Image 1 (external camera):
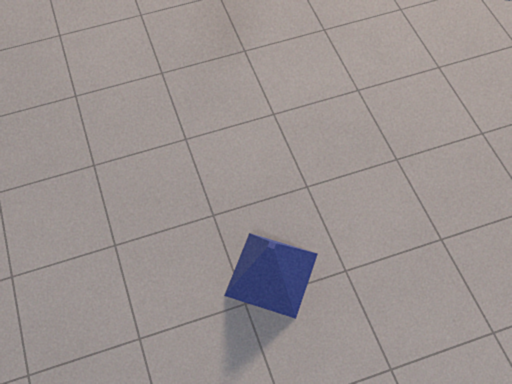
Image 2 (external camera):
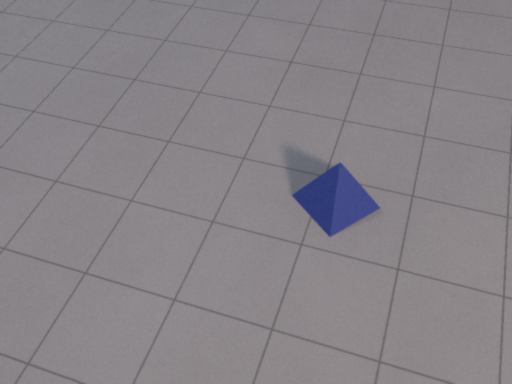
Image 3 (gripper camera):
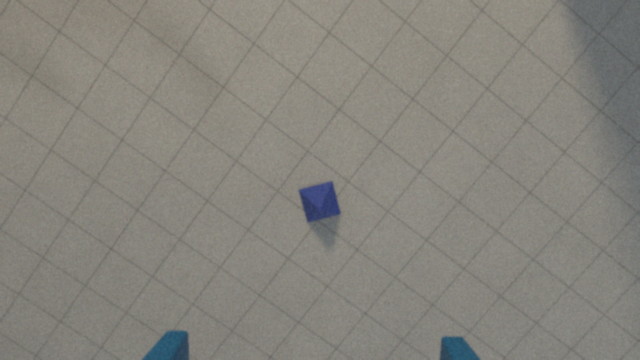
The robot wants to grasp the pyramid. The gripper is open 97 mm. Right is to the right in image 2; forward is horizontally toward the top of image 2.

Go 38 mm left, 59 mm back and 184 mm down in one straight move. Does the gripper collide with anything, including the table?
No
